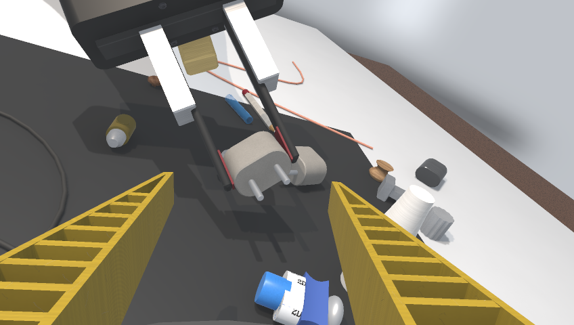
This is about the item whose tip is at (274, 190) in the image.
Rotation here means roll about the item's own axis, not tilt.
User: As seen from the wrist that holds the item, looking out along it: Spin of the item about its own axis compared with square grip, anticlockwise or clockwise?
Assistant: clockwise
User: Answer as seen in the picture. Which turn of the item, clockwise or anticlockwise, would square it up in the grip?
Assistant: clockwise
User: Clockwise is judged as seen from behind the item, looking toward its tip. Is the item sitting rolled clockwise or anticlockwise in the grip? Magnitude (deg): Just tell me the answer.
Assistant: clockwise, 10.6°
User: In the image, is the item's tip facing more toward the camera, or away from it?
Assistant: toward
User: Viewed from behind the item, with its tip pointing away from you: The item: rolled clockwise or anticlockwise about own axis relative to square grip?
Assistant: clockwise
